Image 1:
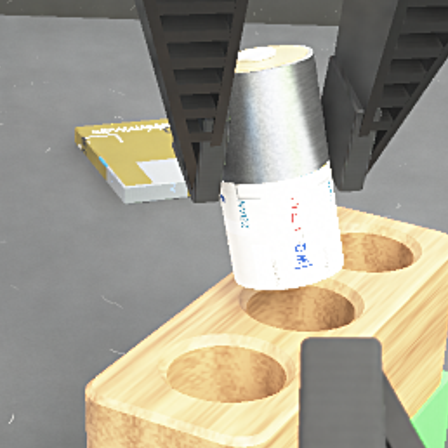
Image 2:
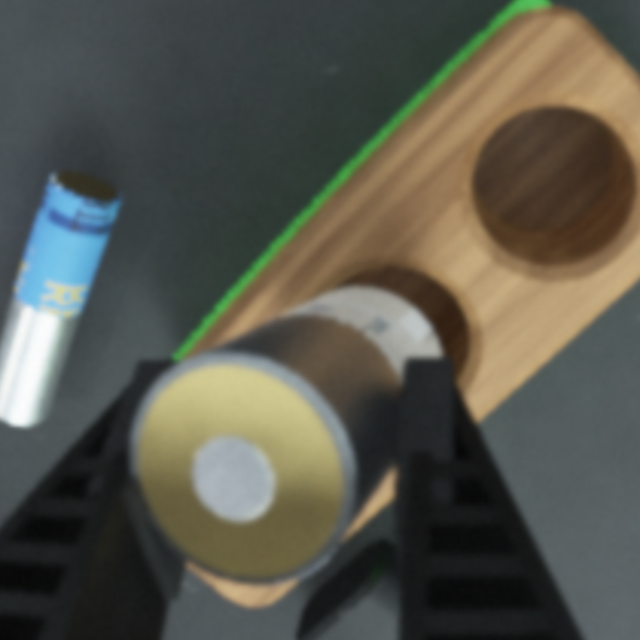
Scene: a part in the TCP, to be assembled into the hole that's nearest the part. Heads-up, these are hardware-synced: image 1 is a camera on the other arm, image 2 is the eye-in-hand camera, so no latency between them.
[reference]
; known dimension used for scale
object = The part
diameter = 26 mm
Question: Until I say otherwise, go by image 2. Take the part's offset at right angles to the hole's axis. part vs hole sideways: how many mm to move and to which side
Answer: 3.6 mm, right
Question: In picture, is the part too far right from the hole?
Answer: No
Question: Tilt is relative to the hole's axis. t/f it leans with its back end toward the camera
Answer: true
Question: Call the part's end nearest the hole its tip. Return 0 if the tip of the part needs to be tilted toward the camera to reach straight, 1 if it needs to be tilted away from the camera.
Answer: 0
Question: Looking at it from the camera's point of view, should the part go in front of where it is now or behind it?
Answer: front
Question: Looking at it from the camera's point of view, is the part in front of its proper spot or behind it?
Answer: behind
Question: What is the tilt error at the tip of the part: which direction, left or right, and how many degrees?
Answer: Right, 11.1°
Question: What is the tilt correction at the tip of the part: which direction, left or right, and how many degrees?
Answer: Left, 11.1°
